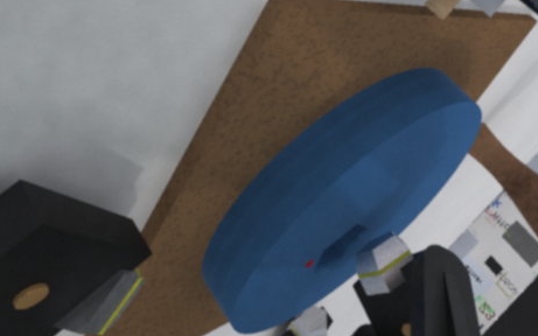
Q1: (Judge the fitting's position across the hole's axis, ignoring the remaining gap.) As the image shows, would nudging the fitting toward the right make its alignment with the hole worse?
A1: Yes

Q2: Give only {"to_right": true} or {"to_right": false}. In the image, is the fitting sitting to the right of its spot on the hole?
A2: {"to_right": true}

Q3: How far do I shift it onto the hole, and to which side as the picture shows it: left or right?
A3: 7 mm to the left

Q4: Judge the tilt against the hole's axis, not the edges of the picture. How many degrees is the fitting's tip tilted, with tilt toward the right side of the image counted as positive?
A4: 12°

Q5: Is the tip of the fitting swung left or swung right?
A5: It's swung right.

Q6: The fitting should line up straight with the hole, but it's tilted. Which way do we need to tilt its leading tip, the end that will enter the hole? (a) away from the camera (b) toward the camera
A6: a

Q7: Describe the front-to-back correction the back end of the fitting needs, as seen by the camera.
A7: Leaning toward the camera
